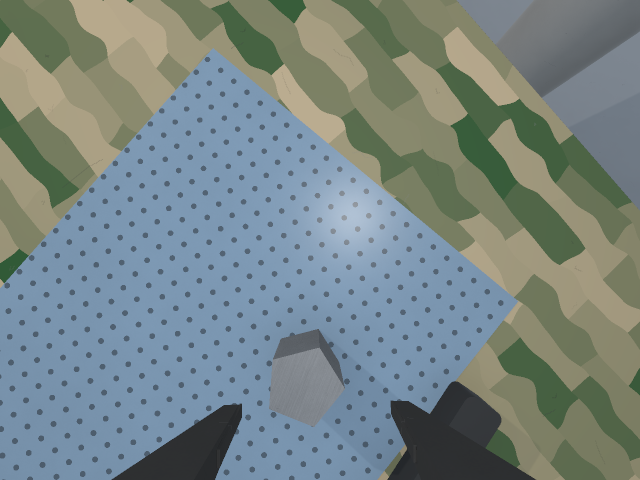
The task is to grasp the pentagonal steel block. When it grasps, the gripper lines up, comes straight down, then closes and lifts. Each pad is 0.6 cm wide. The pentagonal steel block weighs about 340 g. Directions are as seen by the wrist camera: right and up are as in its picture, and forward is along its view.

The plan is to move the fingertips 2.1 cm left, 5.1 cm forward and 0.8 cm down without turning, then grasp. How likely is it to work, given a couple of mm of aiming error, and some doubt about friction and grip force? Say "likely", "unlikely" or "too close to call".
unlikely
